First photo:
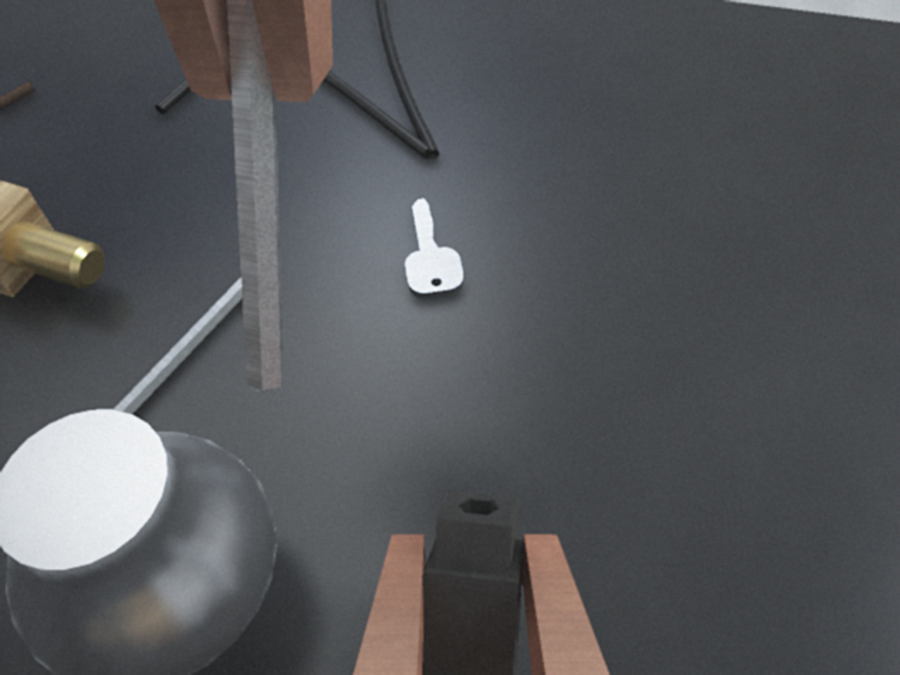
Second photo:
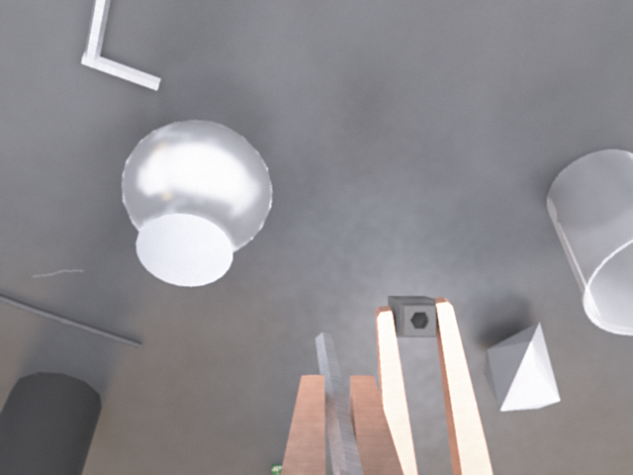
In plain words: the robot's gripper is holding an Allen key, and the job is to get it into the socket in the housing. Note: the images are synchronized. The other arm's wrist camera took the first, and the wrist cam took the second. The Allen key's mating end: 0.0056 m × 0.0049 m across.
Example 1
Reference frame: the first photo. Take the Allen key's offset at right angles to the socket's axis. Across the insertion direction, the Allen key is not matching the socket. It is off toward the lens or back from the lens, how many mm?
Back from the lens, 3 mm.
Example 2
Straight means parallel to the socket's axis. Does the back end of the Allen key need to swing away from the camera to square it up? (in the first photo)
Yes
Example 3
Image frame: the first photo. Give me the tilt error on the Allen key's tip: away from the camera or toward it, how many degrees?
Away from the camera, 11°
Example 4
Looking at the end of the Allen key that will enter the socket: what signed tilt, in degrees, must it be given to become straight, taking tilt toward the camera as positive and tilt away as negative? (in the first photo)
11°
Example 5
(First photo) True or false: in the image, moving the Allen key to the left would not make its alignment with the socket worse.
False
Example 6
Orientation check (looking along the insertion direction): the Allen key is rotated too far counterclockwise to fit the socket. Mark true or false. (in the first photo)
False
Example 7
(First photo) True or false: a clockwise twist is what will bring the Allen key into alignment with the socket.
False
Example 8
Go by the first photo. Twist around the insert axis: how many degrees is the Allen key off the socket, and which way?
17°, clockwise
